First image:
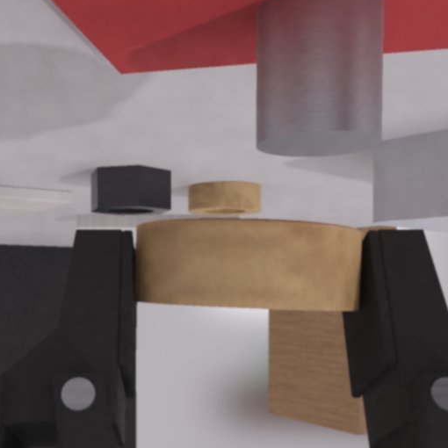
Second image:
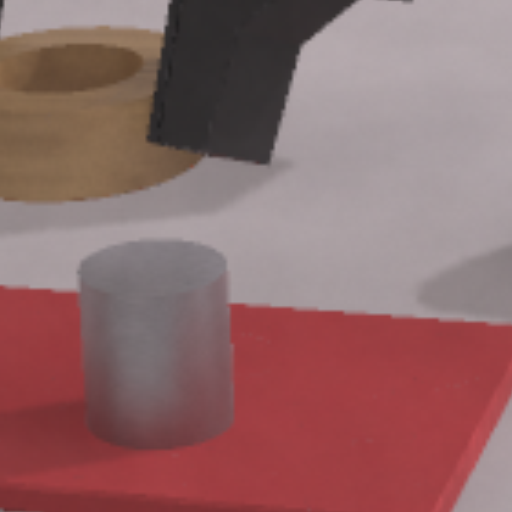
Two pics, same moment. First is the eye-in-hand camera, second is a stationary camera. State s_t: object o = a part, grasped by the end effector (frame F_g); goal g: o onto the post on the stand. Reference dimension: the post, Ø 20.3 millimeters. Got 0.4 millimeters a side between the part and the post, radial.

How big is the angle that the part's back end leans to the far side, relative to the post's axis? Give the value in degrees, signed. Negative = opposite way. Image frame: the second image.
1

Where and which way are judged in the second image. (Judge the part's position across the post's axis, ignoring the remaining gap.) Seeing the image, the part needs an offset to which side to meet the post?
The right

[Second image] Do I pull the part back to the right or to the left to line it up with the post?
right

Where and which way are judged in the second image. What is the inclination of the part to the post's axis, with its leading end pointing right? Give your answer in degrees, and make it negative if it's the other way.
2

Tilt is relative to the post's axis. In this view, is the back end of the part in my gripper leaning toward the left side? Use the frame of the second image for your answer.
Yes

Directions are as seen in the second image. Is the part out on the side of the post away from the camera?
Yes
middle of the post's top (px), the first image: (317, 144)
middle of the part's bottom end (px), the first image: (246, 229)
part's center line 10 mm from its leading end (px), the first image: (244, 290)
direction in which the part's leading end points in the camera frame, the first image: [0.04, -1.00, -0.03]
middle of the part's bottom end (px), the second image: (74, 156)
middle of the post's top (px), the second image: (152, 267)
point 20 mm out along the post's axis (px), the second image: (144, 126)
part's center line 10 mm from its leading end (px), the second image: (68, 85)
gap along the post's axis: 14.0 mm
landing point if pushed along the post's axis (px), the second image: (79, 253)
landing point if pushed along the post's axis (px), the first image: (247, 144)
